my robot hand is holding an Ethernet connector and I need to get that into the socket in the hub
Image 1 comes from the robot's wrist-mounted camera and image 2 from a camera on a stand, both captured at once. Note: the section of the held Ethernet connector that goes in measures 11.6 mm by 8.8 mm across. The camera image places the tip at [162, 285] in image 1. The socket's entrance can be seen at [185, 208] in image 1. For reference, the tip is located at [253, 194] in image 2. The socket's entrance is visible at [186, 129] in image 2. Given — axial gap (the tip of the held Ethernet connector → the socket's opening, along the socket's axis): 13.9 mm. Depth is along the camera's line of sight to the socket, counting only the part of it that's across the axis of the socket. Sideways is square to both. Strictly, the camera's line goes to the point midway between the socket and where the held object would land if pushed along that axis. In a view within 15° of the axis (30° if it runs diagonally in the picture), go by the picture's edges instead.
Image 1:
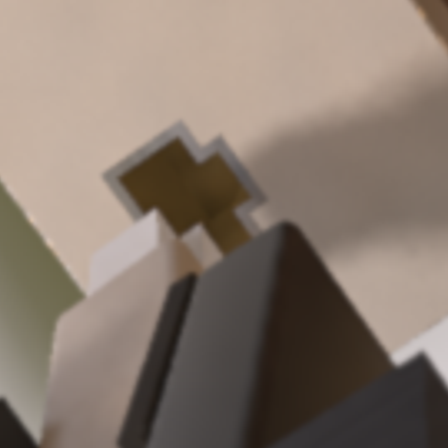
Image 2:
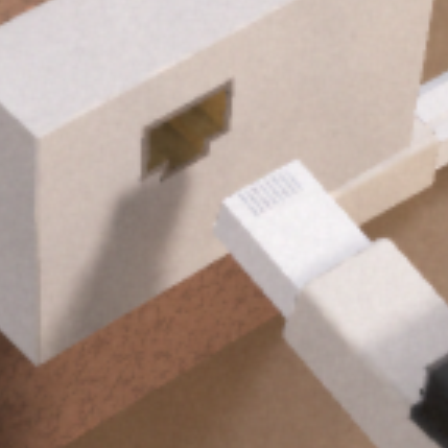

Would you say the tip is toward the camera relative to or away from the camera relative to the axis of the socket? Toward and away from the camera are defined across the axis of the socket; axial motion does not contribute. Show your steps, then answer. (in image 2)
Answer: Image 2: tip at [253, 194], socket at [186, 129]
Image 1: tip at [162, 285], socket at [185, 208]
Let g be the gap along the axis, d the offset away from image 2's camera, and s the offset downward in image 2
s ≈ 0.5 mm
In image 2 it looks 11.1 mm out along the axis: 0.85 g + 0.52 d = 11.1
In image 1 it looks 6.6 mm out along the axis: 0.38 g - 0.92 d + 0.03 s = 6.6
Solving: g = 13.9 mm, d = -1.4 mm
Final answer: Toward
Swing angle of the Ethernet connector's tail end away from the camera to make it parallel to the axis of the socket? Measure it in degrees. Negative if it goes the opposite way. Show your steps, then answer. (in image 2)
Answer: Tip at [253, 194]
20 mm back along its center line: [359, 315]
If it were straight, that would be at [366, 295]
The difference has a component of 11.4 px away from the camera
At about 3.76 px/mm, that's 11.4 / 3.76 = 3.0 mm
Its tail end leans asin(3.0 / 20) = 9° that way, so its tip points toward the camera
Final answer: -9
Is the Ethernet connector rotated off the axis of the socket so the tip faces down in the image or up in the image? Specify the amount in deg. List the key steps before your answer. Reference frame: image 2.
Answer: Tip at [253, 194]
20 mm back along its center line: [359, 315]
If it were straight, that would be at [366, 295]
The difference has a component of 19.6 px down in the image
At about 8.63 px/mm, that's 19.6 / 8.63 = 2.3 mm
Its tail end leans asin(2.3 / 20) = 7° that way, so its tip points up in the image
Final answer: Up, 7°
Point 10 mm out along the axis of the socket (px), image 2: [239, 176]
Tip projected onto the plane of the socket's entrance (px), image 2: [180, 128]
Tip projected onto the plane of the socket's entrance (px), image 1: [184, 223]
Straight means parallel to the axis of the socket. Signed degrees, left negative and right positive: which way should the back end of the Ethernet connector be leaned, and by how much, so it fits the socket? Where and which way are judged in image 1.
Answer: -7°
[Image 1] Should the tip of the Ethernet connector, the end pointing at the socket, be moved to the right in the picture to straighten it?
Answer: Yes
